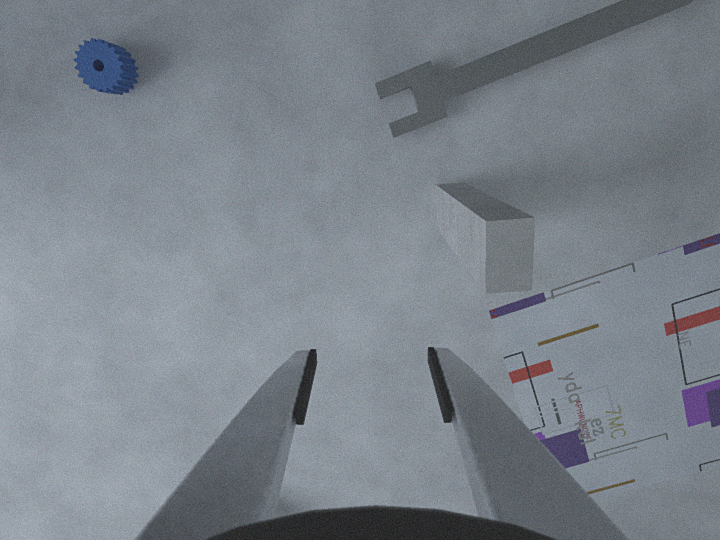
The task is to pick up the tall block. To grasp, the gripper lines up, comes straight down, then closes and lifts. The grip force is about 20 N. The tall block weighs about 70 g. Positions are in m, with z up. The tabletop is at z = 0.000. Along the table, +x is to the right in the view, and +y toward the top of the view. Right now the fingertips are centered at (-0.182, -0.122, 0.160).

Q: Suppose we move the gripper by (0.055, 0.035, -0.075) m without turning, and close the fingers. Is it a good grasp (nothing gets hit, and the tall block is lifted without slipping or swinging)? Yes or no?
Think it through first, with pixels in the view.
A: Open fingertips: (440, 220) and (520, 218)
Their height above the table: 0.085 m
Way in: clear.
The fingers overlap it by 0.045 m from their tips.
Width at the pads: 0.019 m
Once gripped, the pads press on it head-on.
Weight: about 70 g
Center of mass: (471, 224), 0.007 m horizontally from the middle of where it's gripped
The pads can hold that.
Answer: Yes
